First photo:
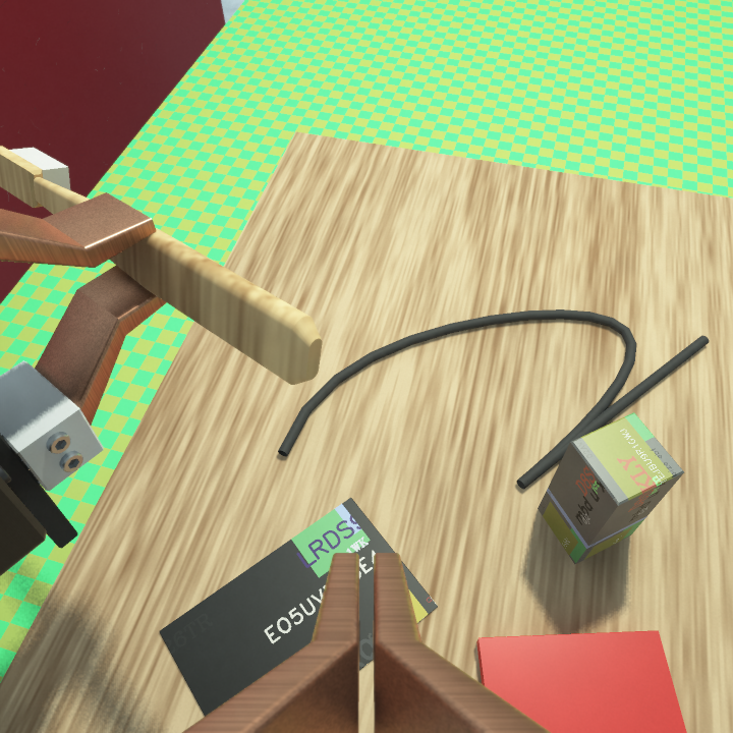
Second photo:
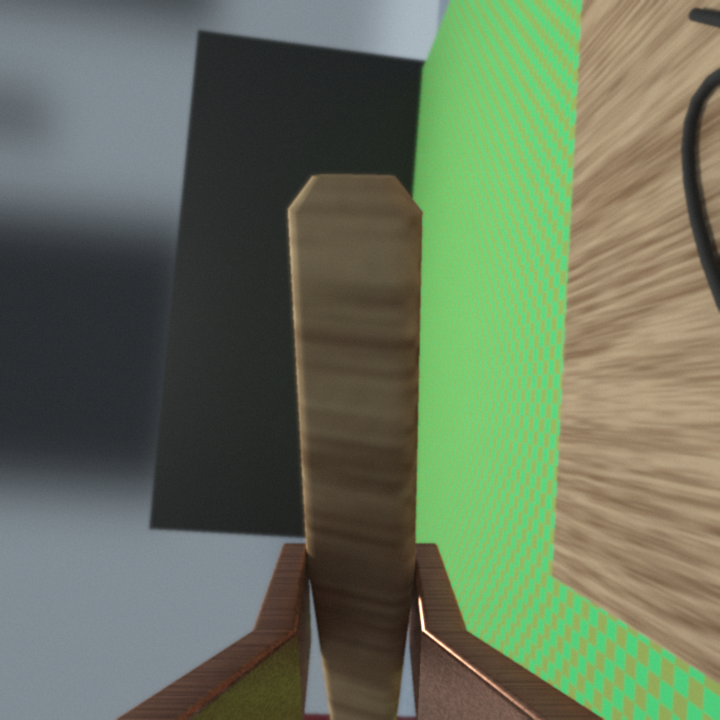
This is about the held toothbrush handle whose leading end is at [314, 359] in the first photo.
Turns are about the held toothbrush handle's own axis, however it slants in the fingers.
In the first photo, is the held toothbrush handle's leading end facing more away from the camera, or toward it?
Toward
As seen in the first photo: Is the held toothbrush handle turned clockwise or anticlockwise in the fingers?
Clockwise
